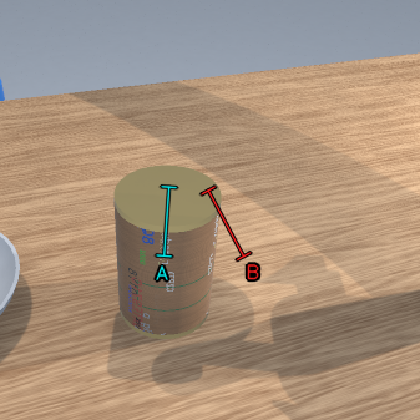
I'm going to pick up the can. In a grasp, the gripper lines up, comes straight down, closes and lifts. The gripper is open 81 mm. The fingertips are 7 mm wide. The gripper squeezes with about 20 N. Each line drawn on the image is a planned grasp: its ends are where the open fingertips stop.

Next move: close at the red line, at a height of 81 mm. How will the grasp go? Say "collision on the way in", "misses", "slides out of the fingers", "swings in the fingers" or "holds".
misses
